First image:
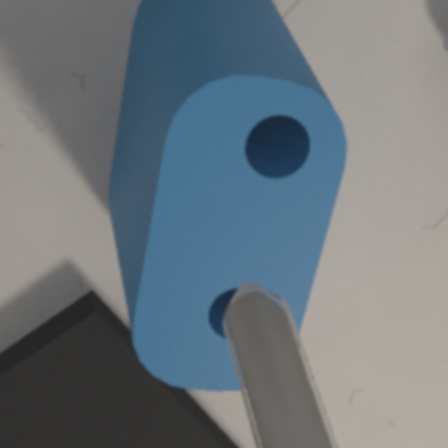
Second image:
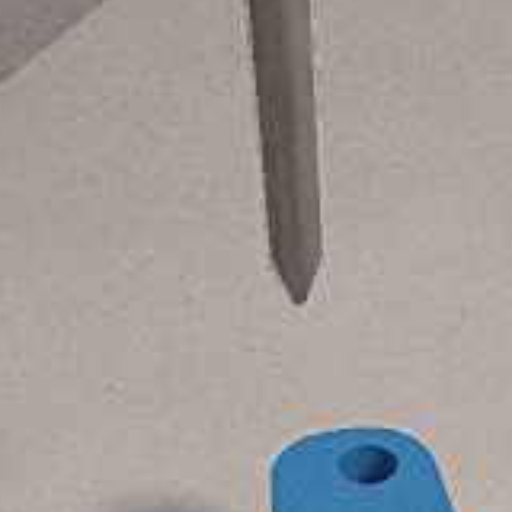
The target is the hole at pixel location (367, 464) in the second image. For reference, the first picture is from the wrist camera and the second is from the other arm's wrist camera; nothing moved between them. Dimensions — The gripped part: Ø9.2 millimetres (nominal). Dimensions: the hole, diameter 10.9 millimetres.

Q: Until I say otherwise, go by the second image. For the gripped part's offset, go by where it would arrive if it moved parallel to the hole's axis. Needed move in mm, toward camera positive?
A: -6.6 mm

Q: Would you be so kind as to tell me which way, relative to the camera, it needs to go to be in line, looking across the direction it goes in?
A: Away from the camera

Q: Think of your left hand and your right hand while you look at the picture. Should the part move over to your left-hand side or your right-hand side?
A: It should move over to the right-hand side.

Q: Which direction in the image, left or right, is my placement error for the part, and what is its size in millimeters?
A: Left, 10.1 mm
